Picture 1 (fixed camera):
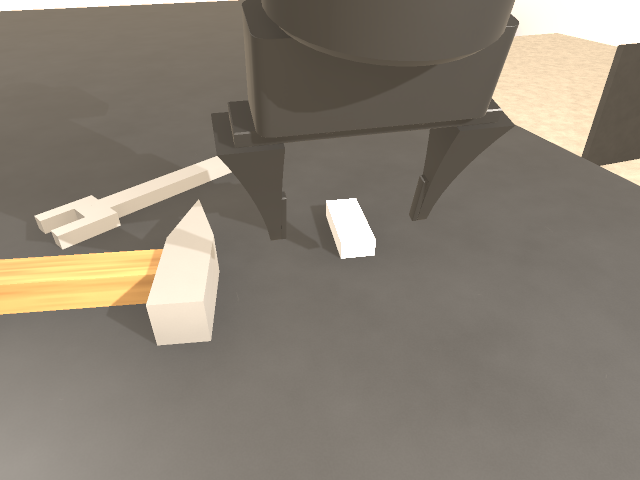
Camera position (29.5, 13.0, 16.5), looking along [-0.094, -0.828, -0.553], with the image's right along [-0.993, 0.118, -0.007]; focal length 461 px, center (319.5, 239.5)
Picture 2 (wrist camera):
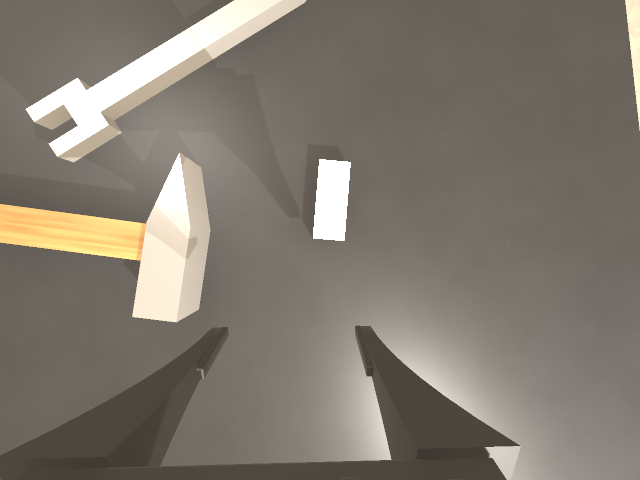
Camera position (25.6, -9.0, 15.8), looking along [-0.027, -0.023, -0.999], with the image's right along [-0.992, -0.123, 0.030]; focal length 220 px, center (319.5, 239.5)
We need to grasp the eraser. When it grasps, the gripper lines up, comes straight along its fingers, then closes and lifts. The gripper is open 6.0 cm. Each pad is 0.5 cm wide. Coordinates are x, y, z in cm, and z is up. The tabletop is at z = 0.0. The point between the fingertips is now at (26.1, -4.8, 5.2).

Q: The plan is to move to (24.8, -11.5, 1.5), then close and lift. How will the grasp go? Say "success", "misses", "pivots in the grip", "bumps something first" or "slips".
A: misses

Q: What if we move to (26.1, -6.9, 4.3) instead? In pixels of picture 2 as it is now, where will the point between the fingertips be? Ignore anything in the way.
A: (299, 283)

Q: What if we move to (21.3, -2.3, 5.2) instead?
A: (385, 394)

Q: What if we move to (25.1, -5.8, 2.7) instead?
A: (314, 299)

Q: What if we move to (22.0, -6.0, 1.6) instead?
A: (363, 297)
